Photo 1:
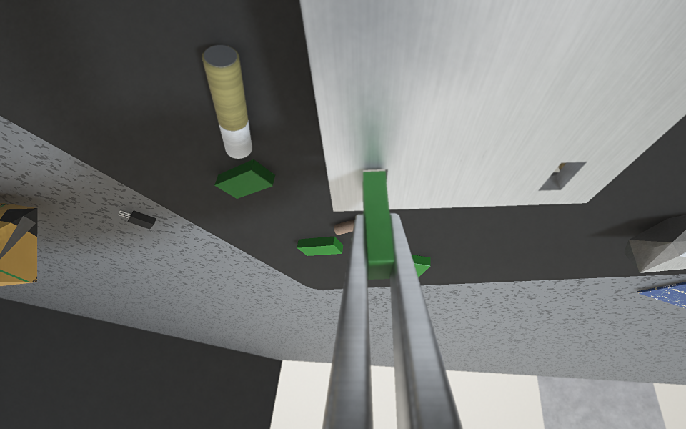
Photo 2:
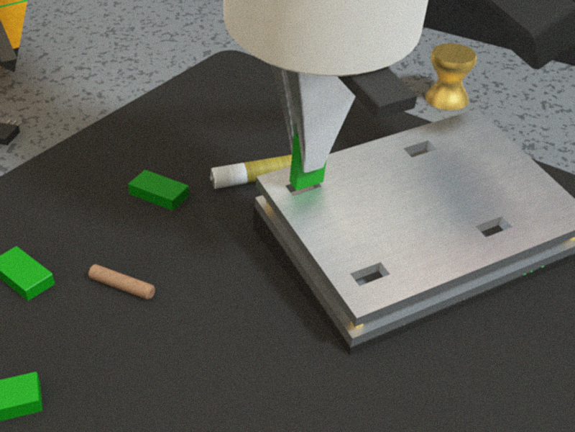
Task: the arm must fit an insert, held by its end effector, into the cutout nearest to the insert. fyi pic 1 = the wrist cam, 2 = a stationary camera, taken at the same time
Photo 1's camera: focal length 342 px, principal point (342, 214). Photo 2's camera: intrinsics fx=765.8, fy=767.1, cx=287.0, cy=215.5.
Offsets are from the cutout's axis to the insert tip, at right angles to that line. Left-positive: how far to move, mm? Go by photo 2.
1 mm
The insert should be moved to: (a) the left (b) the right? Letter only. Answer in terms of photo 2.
a
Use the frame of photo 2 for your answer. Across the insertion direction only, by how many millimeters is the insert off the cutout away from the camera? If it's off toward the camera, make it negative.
+1 mm
